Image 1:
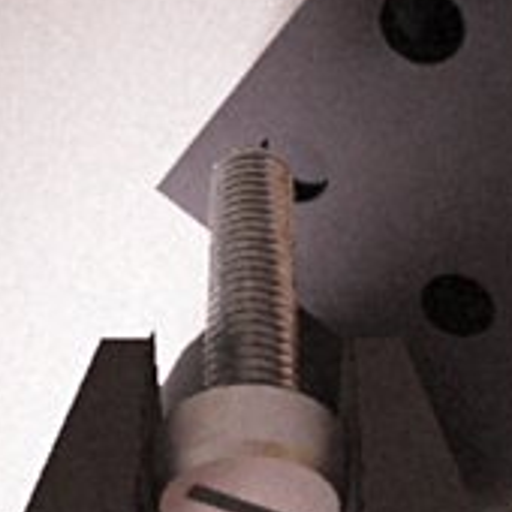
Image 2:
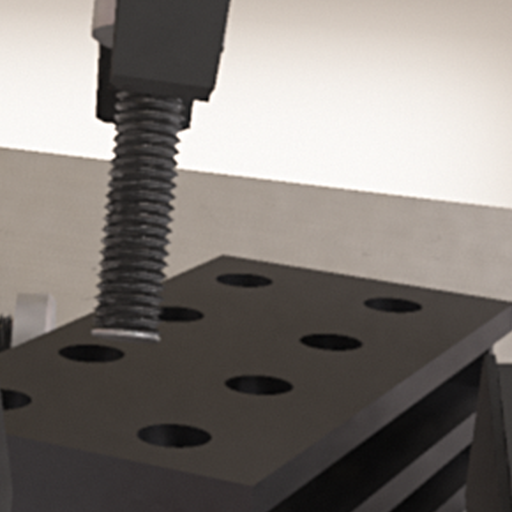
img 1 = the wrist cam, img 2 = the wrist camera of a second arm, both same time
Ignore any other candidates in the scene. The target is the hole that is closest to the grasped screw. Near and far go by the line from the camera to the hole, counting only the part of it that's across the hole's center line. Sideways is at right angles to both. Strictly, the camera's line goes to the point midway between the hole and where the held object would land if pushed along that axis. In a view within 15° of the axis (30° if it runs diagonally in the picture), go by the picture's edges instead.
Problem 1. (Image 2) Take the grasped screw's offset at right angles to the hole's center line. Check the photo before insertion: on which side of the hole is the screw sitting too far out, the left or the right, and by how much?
The left, 9.0 mm

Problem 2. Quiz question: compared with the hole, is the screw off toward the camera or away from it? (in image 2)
Toward it

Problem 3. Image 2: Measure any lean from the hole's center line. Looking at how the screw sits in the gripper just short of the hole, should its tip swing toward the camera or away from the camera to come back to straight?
Its tip should swing 21° away from the camera.

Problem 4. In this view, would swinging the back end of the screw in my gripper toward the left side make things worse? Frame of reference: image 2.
No

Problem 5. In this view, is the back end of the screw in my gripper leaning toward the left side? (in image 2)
No

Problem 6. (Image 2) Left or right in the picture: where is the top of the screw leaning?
Right
